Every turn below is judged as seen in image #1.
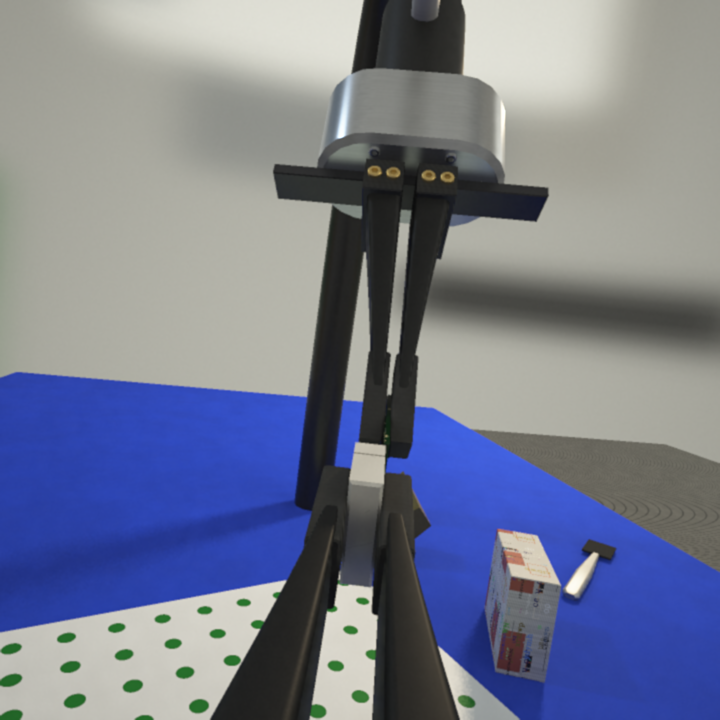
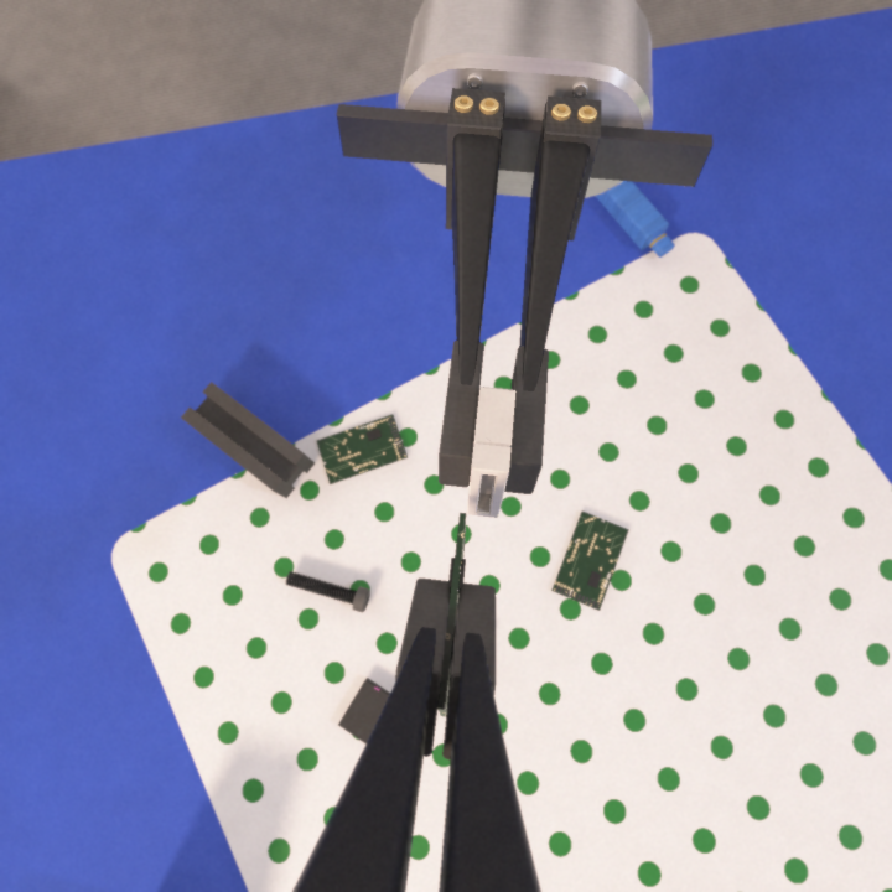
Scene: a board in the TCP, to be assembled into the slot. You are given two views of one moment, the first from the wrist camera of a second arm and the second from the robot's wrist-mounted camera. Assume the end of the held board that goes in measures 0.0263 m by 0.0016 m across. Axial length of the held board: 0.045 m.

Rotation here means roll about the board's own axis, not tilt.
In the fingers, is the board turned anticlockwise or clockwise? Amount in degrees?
Clockwise, 2 degrees

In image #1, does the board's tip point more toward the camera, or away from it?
Toward

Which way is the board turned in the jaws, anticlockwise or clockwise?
Clockwise
